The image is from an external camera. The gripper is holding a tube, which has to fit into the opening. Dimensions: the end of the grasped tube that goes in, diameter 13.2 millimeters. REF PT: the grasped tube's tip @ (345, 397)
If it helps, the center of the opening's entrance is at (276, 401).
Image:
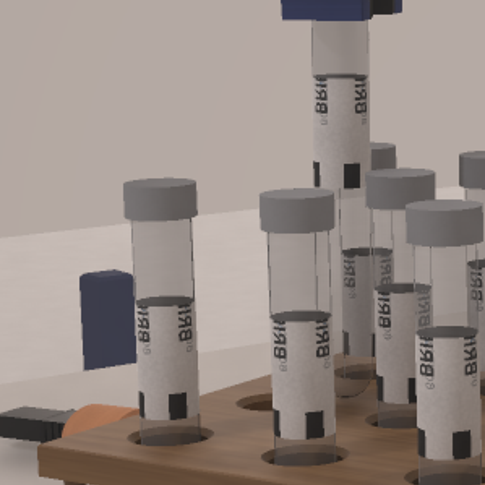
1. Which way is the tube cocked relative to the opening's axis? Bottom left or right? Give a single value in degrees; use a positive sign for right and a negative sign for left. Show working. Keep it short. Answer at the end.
Bottom at (345, 397)
50 mm back along its center line: (342, 189)
If it were straight, that would be at (338, 189)
The difference has a component of 3.3 px right
At about 4.3 px/mm, that's 3.3 / 4.3 = 0.8 mm
Its tail end leans asin(0.8 / 50) = 1° that way, so its bottom points left
So: -1
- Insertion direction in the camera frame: [0.00, 0.98, 0.17]
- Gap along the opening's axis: 0.8 mm
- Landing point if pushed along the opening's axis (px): (345, 400)
